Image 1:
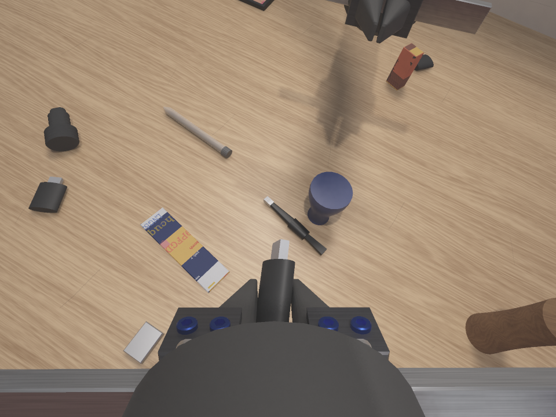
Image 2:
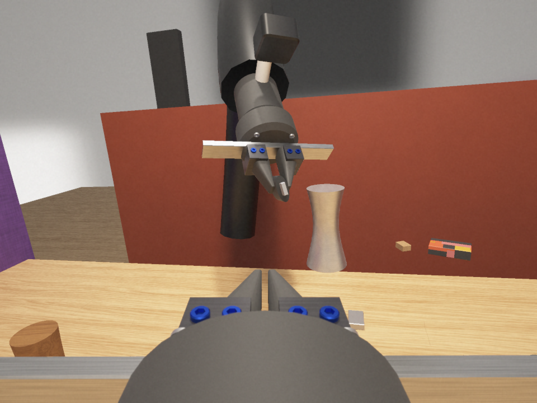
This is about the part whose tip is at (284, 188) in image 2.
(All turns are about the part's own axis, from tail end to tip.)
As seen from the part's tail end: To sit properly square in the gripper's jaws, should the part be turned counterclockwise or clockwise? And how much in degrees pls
counterclockwise, 16 degrees
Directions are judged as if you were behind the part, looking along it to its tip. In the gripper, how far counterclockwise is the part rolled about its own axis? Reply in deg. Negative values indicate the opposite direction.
-16
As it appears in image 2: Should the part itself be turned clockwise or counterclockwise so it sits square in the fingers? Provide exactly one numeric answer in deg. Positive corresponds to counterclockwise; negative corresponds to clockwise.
-16
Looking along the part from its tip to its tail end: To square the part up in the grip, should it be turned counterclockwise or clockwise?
clockwise
